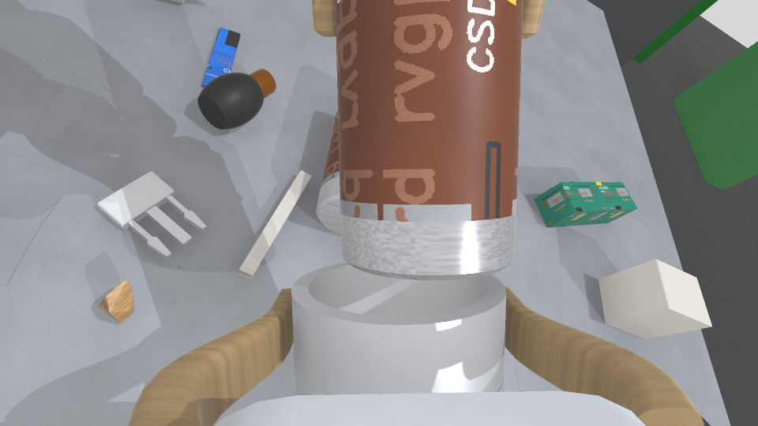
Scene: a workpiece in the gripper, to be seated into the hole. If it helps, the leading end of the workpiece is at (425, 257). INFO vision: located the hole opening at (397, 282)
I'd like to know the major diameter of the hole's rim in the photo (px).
179 px
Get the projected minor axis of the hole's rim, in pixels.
55 px
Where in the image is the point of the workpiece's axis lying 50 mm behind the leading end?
(426, 108)
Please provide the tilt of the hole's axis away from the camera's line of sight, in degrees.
73°
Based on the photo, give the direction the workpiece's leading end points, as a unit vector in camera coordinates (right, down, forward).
[0.01, 0.99, 0.11]
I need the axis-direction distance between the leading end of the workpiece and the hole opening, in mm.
8.5 mm
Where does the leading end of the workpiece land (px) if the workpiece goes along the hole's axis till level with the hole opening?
(425, 281)
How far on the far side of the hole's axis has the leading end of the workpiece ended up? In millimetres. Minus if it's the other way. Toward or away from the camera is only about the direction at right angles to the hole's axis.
1.1
